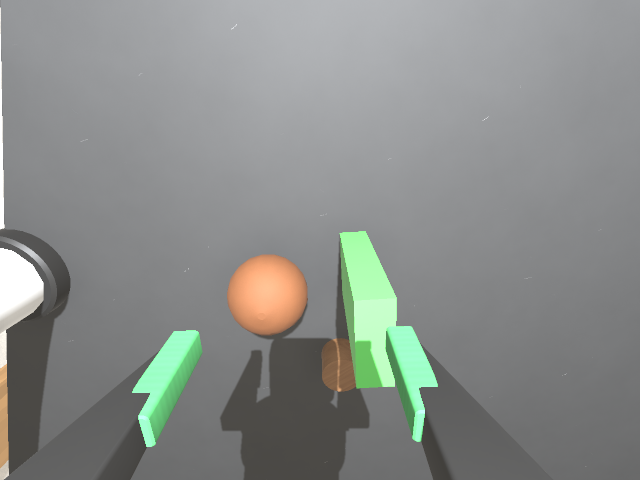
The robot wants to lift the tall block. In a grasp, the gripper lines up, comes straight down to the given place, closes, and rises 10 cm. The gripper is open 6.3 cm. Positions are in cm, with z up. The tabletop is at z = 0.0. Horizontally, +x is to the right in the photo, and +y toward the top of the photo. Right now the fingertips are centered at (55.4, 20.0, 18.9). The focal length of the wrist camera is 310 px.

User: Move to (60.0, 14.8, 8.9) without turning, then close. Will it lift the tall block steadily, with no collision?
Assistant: Yes

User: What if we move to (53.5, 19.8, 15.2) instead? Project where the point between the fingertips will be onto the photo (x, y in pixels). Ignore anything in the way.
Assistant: (258, 293)

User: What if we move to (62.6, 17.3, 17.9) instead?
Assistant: (478, 380)
